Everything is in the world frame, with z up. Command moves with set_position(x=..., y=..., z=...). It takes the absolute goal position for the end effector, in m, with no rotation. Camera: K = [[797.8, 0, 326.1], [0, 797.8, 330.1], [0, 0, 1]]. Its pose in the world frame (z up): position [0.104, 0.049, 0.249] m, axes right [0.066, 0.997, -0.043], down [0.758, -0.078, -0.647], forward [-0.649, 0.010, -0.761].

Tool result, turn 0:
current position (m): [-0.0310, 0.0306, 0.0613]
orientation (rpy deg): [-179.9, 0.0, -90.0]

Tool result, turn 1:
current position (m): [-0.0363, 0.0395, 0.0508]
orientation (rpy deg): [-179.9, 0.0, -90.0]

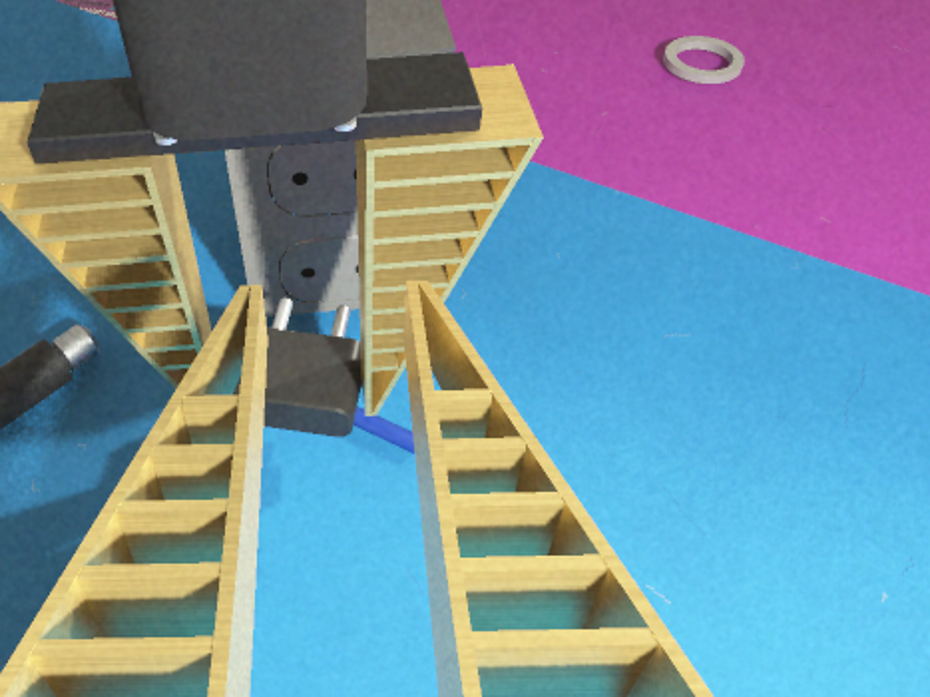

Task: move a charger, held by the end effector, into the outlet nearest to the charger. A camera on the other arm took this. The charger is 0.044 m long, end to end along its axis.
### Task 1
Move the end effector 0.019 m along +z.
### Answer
set_position(x=-0.0363, y=0.0395, z=0.0698)
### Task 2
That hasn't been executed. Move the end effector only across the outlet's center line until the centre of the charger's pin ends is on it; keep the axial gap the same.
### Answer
set_position(x=-0.0363, y=0.0474, z=0.0438)
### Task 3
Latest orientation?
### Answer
[-179.9, 0.0, -90.0]
